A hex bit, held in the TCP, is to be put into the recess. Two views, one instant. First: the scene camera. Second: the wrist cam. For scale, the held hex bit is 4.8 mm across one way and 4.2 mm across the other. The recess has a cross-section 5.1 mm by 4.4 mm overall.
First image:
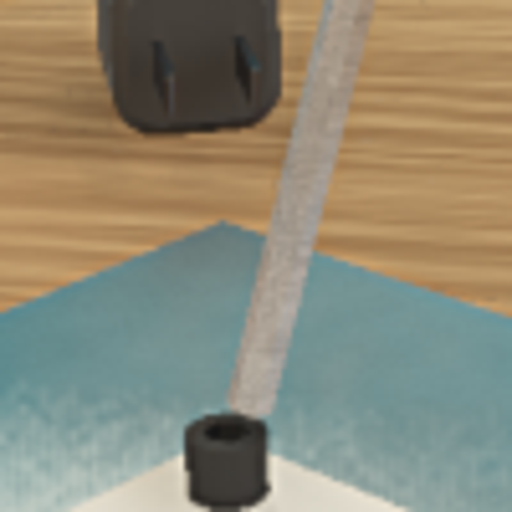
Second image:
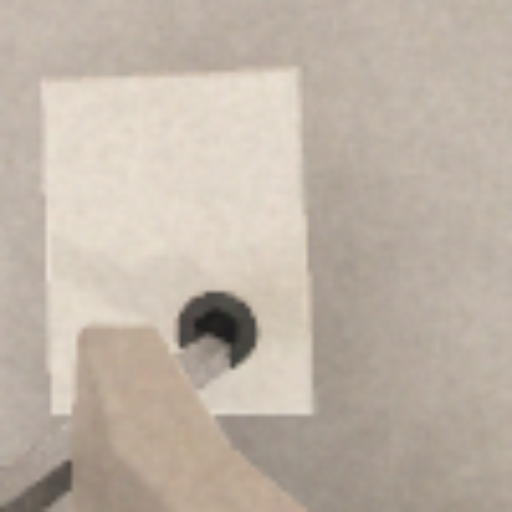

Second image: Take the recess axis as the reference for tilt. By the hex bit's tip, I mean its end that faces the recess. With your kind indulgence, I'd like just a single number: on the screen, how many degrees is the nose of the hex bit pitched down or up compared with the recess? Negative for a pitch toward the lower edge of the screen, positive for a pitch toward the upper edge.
+8°

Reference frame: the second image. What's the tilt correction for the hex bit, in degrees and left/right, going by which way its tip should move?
12° left

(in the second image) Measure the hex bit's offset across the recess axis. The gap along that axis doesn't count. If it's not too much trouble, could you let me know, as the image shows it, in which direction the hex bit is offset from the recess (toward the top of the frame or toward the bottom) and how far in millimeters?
Toward the bottom of the frame, 3 mm

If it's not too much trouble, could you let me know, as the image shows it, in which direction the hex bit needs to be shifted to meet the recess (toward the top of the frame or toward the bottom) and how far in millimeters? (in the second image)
Toward the top of the frame, 3 mm
